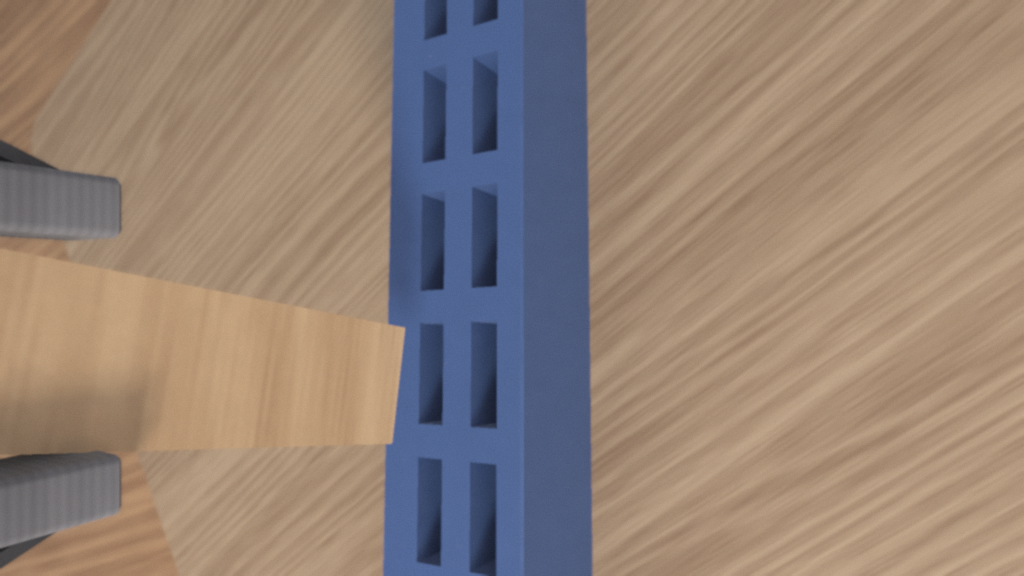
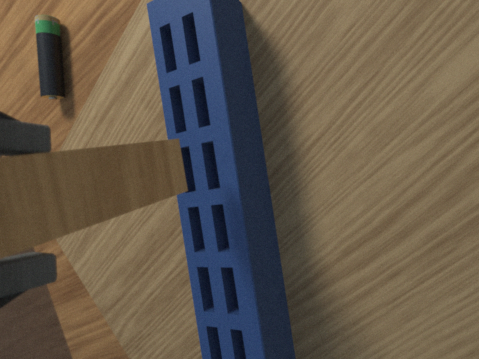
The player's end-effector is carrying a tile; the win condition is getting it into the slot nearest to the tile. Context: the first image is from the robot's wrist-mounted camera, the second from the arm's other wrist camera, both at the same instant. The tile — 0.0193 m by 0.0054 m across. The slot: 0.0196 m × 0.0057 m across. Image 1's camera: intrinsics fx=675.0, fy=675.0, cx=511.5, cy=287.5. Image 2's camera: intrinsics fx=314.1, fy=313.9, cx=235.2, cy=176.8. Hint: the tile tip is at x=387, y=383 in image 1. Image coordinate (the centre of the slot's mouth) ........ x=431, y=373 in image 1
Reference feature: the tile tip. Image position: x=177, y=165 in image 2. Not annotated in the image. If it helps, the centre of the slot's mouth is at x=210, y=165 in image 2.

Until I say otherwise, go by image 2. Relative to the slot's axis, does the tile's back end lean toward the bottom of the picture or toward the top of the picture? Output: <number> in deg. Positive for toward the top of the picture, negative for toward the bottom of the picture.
-5.0

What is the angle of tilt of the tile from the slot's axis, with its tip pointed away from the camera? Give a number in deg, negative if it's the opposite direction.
0.9

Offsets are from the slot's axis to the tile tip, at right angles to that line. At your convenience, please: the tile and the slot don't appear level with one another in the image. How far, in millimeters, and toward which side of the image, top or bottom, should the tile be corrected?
Toward the bottom, 1.2 mm

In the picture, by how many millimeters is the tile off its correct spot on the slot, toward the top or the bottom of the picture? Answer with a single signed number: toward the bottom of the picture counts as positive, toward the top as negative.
-1.2 mm
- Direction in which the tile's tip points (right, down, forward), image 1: [0.51, 0.18, 0.84]
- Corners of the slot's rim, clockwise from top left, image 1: x=420, y=323, x=443, y=322, x=442, y=425, x=418, y=423
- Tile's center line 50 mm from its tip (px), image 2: x=41, y=196
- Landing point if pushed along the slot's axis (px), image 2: x=203, y=163
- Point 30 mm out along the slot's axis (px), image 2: x=160, y=170

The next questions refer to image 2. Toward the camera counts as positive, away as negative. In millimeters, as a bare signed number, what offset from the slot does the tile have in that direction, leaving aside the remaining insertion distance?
-3.3
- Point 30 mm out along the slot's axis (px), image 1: x=314, y=377
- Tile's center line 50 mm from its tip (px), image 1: x=77, y=358

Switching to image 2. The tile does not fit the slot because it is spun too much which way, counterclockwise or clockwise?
clockwise
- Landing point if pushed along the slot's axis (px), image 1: x=444, y=380
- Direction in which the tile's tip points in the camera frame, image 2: [0.45, -0.17, 0.88]
